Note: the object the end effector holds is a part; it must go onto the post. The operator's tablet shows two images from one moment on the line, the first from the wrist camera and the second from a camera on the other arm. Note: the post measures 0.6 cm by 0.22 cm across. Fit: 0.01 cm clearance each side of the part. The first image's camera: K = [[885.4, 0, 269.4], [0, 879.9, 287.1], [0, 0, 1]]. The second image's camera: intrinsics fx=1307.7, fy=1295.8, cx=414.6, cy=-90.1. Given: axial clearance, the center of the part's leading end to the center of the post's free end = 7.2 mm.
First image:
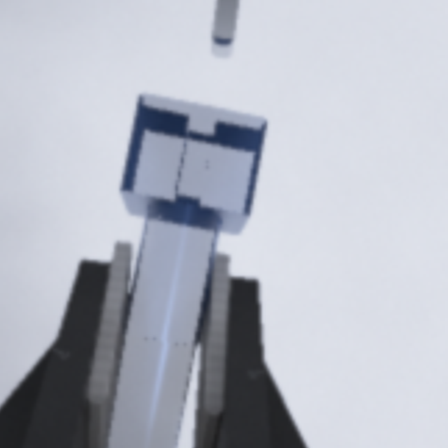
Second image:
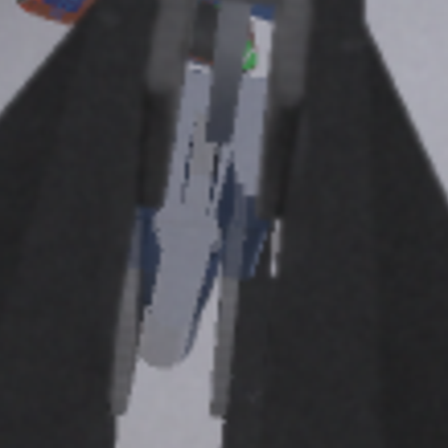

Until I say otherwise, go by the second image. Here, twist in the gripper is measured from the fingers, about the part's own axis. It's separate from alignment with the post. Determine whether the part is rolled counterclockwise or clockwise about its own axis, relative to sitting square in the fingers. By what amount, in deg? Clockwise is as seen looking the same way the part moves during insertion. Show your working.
Across its leading end, its midline runs from (137, 136) to (274, 152)
Square in the fingers, that would run from (137, 137) to (274, 151)
So it's rolled about 1° counterclockwise
Answer: counterclockwise, 1 deg

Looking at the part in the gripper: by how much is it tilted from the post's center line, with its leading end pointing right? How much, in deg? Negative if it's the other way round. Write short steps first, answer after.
Leading end at (206, 144)
30 mm back along its center line: (173, 292)
If it were straight, that would be at (191, 273)
The difference has a component of 15.8 px left
At about 9.74 px/mm, that's 15.8 / 9.74 = 1.6 mm
Its tail end leans asin(1.6 / 30) = 3° that way, so its leading end points right
Answer: 3

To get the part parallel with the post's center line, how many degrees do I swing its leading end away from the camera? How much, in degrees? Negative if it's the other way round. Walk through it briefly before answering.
Leading end at (206, 144)
30 mm back along its center line: (173, 292)
If it were straight, that would be at (191, 273)
The difference has a component of 20.6 px toward the camera
At about 9.33 px/mm, that's 20.6 / 9.33 = 2.2 mm
Its tail end leans asin(2.2 / 30) = 4° that way, so its leading end points away from the camera
Answer: -4

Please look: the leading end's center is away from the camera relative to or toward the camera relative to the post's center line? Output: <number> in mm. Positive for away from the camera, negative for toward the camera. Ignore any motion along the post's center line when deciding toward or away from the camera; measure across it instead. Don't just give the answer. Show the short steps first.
The second image: leading end at (206, 144), post at (221, 113)
The first image: leading end at (201, 125), post at (221, 52)
Let g be the gap along the axis, d the offset away from the second image's camera, and s the offset to the right in the second image
s ≈ -1.0 mm
In the second image it looks 2.7 mm out along the axis: 0.47 g - 0.88 d - 0.01 s = 2.7
In the first image it looks 7.1 mm out along the axis: 0.97 g + 0.25 d = 7.1
Solving: g = 7.1 mm, d = 0.7 mm
Answer: 0.7

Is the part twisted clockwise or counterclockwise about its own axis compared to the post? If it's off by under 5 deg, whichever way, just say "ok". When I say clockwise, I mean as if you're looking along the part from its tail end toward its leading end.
ok

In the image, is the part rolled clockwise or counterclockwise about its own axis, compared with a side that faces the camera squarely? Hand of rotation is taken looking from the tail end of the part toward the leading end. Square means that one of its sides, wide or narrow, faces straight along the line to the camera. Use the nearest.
clockwise

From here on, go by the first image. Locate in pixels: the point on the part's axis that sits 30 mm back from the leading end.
(143, 429)

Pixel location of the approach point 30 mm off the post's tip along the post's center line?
(180, 357)

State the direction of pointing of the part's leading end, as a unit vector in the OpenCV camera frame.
[0.18, -0.98, 0.08]

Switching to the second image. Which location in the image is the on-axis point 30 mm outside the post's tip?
(203, 254)

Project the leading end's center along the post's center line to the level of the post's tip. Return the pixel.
(211, 105)

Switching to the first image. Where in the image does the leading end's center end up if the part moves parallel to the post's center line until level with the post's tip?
(211, 52)

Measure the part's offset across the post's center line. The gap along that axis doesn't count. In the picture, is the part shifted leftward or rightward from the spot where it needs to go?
It's shifted leftward.
